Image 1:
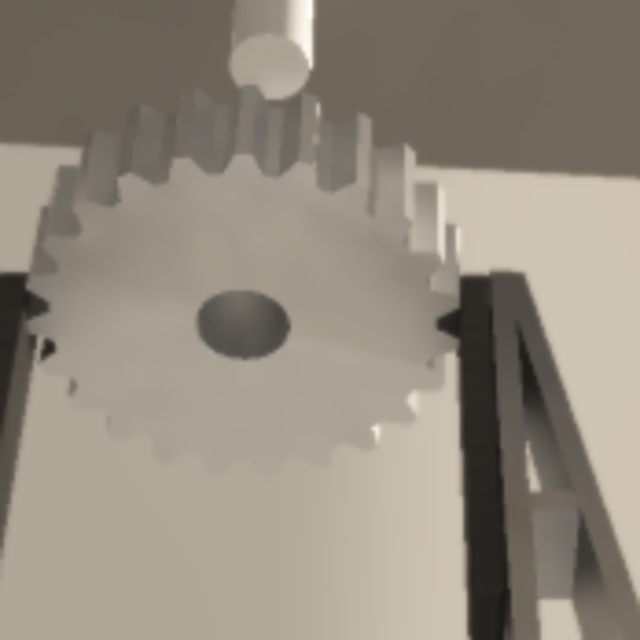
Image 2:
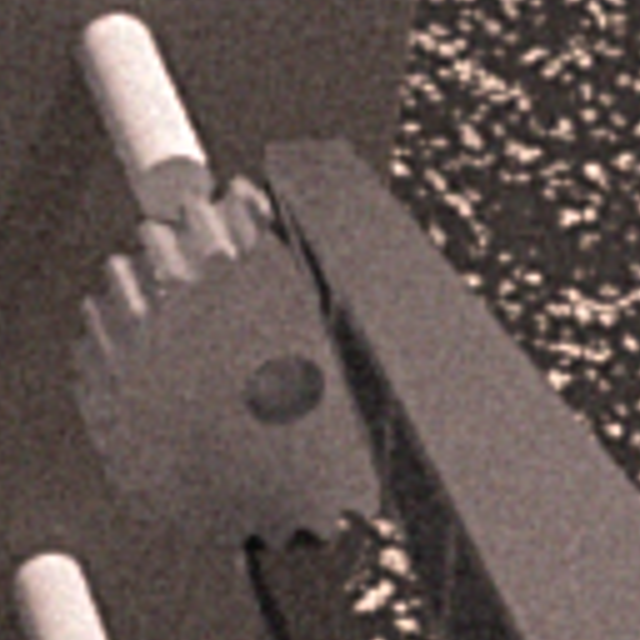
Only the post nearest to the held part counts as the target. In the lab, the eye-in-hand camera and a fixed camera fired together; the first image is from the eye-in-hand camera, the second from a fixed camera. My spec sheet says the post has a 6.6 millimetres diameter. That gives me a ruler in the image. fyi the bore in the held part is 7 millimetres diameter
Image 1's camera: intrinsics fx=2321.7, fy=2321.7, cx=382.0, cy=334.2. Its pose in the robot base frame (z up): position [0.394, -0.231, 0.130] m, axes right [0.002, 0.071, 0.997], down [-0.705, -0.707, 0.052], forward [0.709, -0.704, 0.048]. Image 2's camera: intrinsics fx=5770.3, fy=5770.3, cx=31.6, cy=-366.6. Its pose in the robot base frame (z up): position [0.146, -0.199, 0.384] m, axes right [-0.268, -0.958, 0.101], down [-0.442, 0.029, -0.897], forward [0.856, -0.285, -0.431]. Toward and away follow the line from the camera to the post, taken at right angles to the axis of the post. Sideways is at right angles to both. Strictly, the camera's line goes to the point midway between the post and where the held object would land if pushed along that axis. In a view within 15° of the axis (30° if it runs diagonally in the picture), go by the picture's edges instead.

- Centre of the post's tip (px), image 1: (269, 67)
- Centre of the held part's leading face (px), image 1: (249, 254)
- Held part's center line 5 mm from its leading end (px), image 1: (245, 298)
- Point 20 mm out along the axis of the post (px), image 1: (260, 217)
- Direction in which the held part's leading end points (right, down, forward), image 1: [0.02, -0.68, 0.73]
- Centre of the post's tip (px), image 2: (174, 187)
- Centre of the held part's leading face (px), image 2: (257, 335)
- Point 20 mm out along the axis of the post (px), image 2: (230, 314)
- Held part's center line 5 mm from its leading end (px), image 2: (273, 370)
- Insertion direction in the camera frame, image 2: [-0.21, -0.44, 0.87]
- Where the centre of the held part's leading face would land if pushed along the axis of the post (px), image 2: (195, 194)
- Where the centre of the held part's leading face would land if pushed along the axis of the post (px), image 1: (260, 85)

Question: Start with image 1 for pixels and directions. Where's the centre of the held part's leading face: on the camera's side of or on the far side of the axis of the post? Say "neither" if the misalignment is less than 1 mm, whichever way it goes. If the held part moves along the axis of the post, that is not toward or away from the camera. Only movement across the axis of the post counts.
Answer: Far side

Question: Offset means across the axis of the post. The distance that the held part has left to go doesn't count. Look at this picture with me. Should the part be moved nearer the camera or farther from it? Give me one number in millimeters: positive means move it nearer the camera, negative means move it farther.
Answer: +1.9 mm

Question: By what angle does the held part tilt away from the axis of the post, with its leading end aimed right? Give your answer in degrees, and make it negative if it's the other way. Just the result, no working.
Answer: +1
